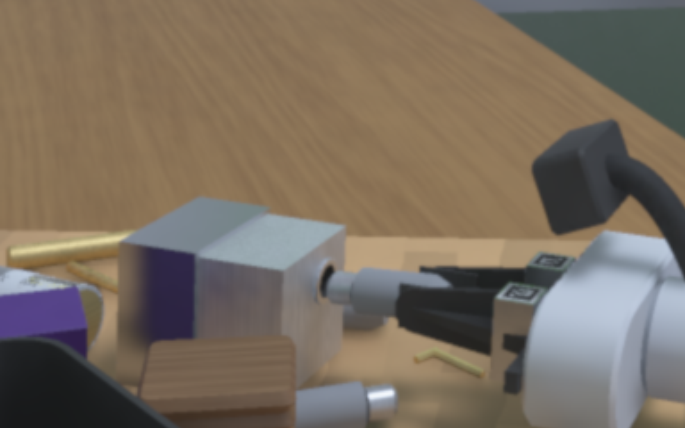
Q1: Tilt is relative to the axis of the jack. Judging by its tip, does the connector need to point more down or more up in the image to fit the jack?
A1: up
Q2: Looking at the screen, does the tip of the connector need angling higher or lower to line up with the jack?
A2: Higher
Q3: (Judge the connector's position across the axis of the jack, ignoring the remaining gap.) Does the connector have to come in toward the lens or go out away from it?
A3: out
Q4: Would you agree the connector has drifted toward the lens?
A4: Yes
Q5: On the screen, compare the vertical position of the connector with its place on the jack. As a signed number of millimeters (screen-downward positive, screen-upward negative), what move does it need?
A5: -2.1 mm
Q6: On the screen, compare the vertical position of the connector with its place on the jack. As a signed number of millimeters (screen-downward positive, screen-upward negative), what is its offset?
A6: +2.1 mm
